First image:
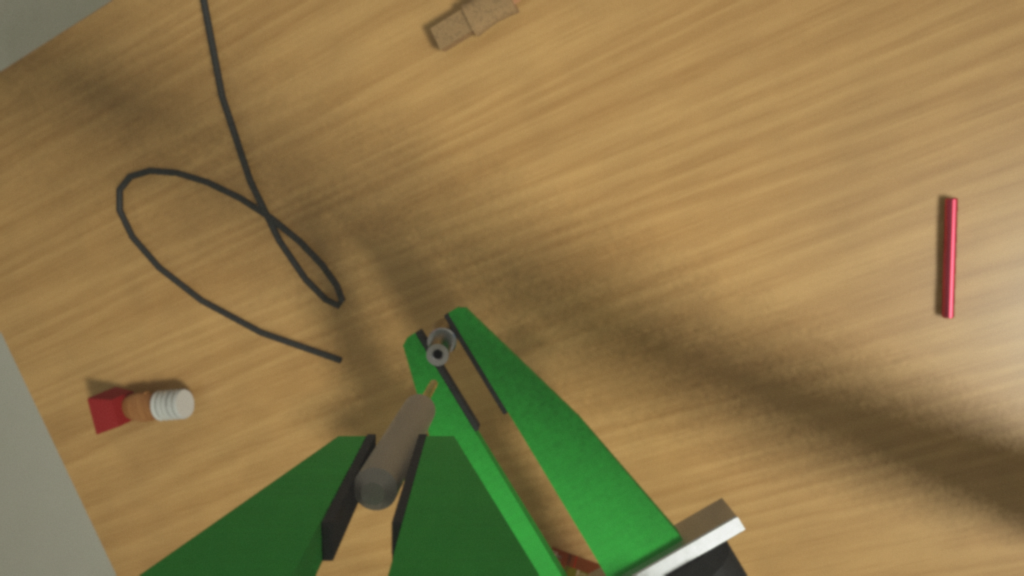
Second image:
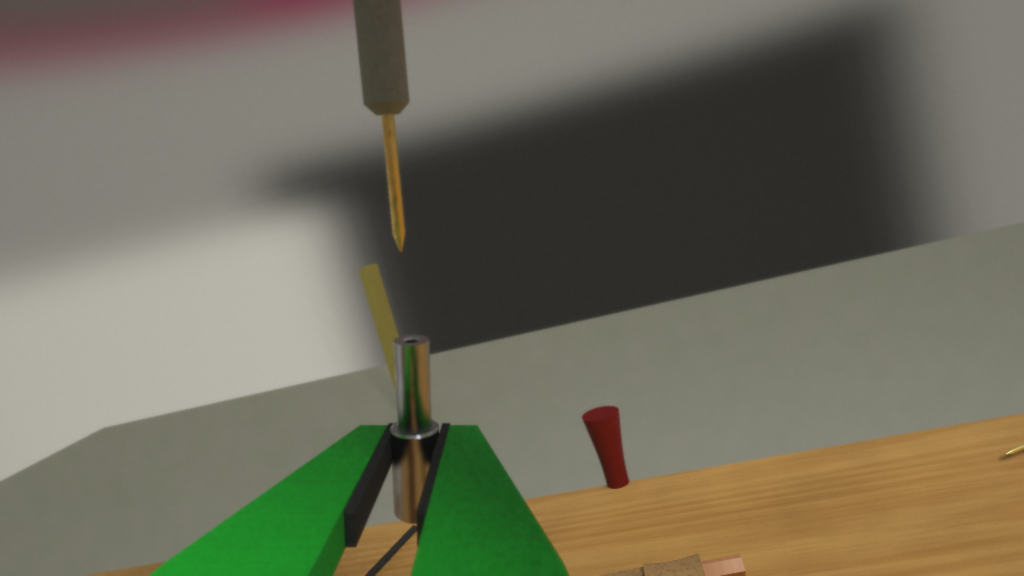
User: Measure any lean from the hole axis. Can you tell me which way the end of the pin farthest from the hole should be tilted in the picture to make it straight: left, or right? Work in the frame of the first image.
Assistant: Right
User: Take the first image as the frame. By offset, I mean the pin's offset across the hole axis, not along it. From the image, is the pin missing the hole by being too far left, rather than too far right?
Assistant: No
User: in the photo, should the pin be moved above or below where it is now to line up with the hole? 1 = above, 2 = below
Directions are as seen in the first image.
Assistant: 1
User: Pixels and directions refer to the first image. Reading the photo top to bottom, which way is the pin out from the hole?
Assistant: Toward the bottom
